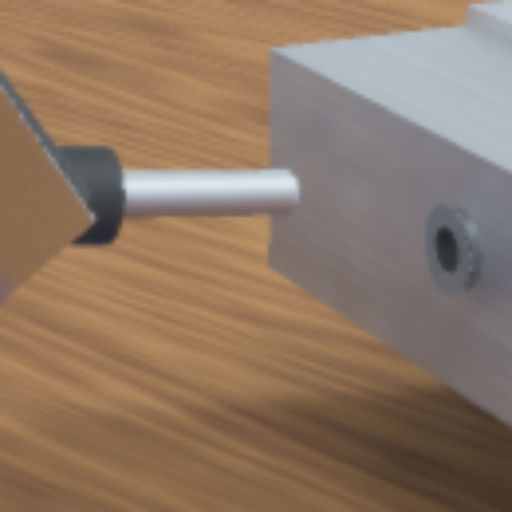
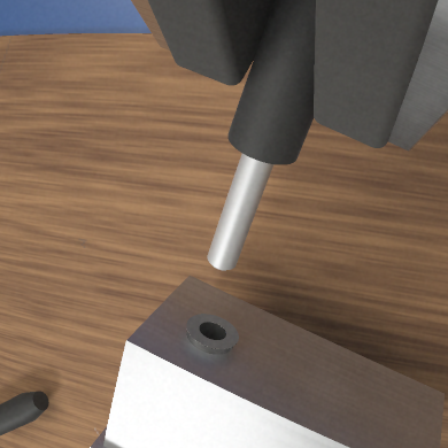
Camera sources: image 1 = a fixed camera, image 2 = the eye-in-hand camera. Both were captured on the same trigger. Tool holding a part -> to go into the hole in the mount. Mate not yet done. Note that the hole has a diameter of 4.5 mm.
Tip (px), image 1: (292, 192)
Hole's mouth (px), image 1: (447, 250)
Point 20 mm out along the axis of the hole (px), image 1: (252, 279)
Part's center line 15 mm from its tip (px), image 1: (138, 194)
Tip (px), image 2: (220, 263)
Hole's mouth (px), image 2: (212, 331)
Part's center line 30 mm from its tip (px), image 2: (298, 52)
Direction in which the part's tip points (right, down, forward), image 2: [-0.35, 0.75, 0.56]
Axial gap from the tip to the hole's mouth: 16.3 mm
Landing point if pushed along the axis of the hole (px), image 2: (190, 355)
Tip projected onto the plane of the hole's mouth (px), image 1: (451, 170)
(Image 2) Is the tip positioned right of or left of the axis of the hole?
Left
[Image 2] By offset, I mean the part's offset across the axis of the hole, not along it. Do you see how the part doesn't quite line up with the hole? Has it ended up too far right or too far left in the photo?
It's ended up too far left.
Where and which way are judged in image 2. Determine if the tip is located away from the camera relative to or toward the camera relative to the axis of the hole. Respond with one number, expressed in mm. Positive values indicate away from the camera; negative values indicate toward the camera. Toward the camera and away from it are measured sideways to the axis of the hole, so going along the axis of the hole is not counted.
-7.5
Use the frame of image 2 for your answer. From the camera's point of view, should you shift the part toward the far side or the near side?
The far side
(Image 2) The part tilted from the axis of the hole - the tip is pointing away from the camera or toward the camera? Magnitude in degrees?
Away, 6°
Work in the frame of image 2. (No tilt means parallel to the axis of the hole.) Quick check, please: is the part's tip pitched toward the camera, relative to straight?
No
